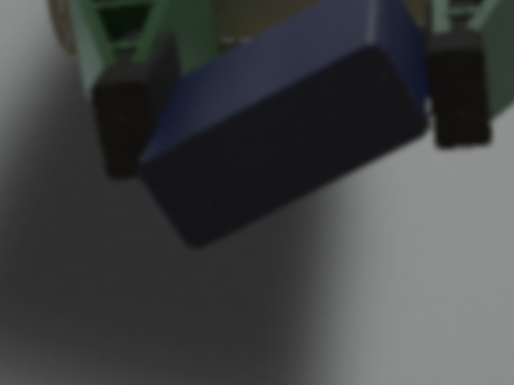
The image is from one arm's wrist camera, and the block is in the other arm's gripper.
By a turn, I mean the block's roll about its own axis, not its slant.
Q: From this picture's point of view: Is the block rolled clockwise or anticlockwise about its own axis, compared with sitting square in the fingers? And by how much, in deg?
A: anticlockwise, 23°
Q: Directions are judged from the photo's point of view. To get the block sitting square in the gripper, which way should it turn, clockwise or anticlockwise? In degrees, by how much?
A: clockwise, 23°
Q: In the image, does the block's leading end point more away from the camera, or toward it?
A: toward
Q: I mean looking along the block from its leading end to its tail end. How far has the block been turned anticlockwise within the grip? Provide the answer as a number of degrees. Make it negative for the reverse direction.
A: 23
